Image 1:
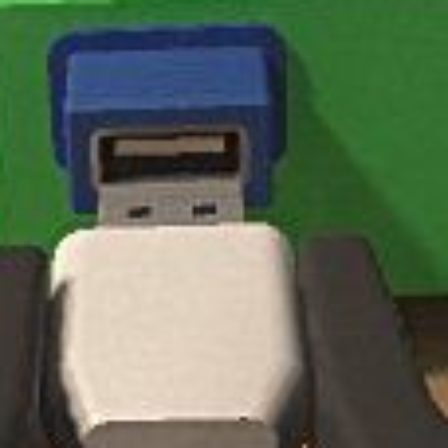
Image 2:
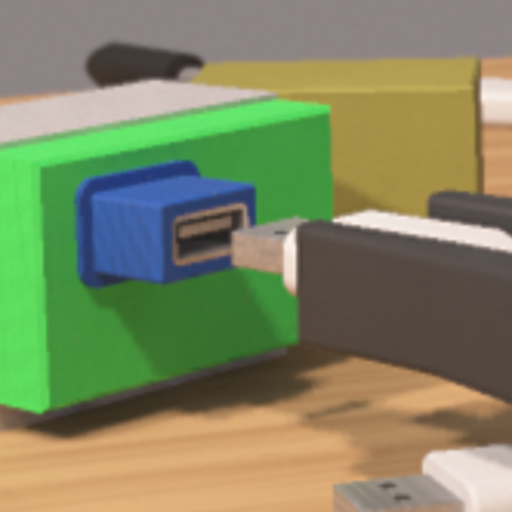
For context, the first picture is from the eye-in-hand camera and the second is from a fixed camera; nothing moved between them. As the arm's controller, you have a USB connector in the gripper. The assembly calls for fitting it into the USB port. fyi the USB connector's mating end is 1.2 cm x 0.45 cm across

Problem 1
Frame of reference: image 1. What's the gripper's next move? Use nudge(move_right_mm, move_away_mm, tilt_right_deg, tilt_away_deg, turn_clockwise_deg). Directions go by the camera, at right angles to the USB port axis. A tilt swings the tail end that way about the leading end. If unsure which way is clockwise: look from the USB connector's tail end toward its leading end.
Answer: nudge(0.0, 0.1, 0, 0, 0)
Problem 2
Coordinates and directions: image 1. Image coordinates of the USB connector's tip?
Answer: (171, 205)
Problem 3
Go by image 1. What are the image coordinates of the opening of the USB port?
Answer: (169, 159)
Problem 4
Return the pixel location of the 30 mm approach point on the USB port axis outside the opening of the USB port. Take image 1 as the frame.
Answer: (174, 320)
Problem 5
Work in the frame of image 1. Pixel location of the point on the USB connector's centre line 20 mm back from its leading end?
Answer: (175, 319)
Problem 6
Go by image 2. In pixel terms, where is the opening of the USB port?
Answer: (210, 234)
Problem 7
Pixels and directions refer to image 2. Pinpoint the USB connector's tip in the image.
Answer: (263, 241)
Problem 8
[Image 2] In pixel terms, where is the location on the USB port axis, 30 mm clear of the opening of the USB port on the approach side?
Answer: (379, 260)
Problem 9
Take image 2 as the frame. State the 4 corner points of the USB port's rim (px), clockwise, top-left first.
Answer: (175, 222), (243, 207), (244, 245), (176, 260)
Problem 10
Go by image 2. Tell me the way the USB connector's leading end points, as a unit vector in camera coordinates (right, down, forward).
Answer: [-0.70, -0.04, 0.71]
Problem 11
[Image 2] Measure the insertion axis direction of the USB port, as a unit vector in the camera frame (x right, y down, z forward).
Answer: [-0.70, -0.03, 0.71]
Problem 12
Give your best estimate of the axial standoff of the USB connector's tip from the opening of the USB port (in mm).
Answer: 9.9 mm
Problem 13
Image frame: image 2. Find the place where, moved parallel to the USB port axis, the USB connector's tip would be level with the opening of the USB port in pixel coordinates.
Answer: (210, 233)
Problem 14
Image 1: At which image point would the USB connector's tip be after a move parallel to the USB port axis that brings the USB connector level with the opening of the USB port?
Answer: (169, 157)
